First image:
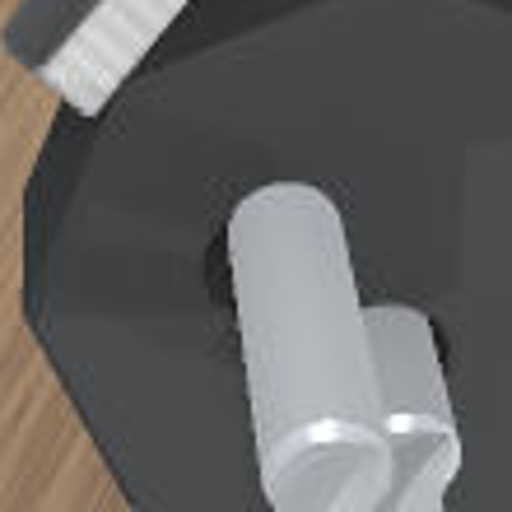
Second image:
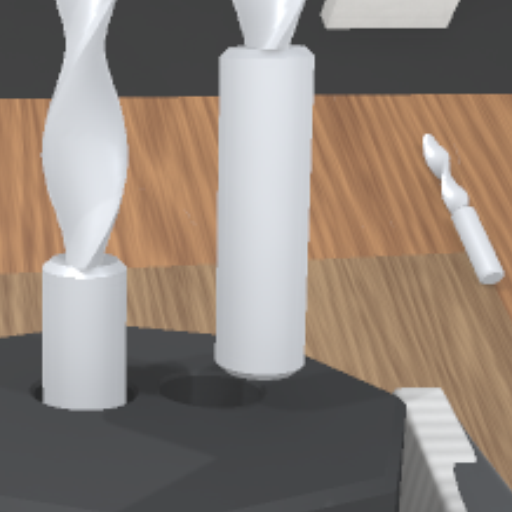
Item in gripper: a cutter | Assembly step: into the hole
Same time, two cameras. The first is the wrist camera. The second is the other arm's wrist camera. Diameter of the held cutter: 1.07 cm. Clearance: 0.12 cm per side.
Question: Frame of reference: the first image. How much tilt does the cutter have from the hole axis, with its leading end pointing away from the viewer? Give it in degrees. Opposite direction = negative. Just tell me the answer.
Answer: -1
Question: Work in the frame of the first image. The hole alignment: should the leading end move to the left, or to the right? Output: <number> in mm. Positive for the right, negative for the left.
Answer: -1.9
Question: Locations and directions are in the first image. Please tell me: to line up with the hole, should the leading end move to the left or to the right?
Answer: Left
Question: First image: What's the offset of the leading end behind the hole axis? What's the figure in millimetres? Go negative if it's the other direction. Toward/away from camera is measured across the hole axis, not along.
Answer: -7.2
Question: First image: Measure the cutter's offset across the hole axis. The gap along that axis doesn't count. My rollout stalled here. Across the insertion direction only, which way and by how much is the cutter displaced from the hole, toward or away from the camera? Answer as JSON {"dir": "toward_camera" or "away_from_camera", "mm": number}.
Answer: {"dir": "toward_camera", "mm": 7.2}
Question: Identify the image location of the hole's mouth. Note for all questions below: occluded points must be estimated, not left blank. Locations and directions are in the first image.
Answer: (270, 268)
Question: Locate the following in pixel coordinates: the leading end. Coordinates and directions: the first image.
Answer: (283, 226)
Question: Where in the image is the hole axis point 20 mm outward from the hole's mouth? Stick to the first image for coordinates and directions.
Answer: (289, 384)
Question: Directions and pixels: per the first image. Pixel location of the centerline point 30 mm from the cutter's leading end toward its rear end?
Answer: (317, 414)
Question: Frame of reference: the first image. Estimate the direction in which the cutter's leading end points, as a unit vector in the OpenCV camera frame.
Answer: [-0.03, -0.61, 0.79]
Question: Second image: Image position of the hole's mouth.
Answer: (210, 388)
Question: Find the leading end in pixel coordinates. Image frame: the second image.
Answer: (259, 368)
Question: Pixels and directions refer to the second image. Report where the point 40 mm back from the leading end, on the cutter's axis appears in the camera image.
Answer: (267, 40)
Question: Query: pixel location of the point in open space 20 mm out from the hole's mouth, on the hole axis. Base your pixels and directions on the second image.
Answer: (214, 237)
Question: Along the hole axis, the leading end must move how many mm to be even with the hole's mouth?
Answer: 4.5 mm
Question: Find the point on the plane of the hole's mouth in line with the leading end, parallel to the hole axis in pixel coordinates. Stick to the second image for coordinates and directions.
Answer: (257, 403)
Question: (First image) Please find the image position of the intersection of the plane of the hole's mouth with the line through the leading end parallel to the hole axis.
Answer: (279, 202)
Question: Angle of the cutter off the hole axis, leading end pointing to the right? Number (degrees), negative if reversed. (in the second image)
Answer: 1
